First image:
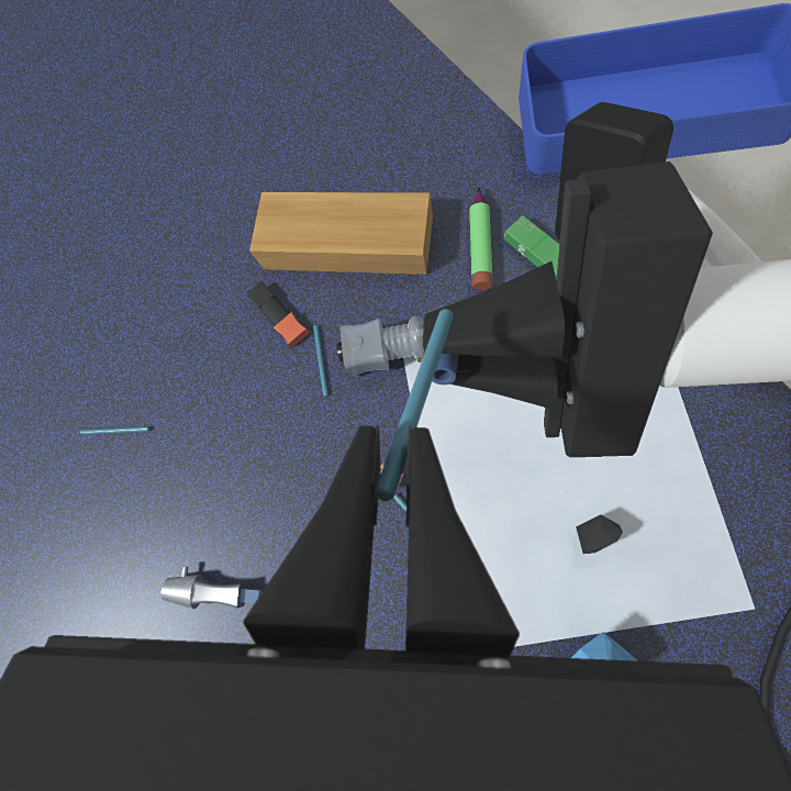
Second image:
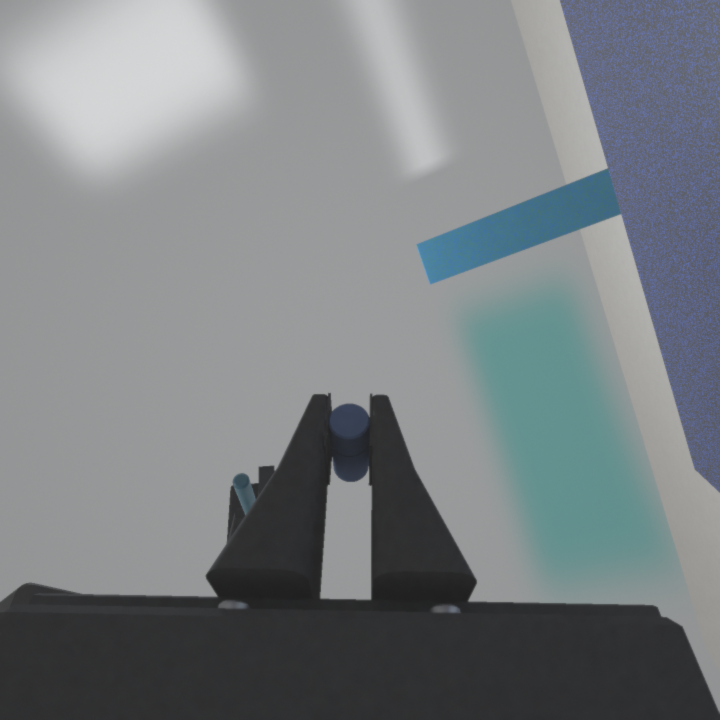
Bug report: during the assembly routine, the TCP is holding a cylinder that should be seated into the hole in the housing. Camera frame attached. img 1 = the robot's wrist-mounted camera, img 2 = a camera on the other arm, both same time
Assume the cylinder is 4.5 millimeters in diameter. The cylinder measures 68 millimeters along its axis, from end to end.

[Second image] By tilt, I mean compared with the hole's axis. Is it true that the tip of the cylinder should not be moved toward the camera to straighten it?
Yes
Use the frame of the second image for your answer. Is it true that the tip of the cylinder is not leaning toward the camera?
No
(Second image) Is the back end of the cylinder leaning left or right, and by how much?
Left, 4°
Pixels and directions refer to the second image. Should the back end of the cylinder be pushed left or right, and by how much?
Right, 4°
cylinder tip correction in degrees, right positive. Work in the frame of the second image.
-4
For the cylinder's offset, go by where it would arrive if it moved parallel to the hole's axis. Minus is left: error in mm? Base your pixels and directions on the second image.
-29.6 mm
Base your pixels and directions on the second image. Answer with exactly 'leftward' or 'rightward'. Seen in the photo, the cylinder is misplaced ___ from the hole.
leftward
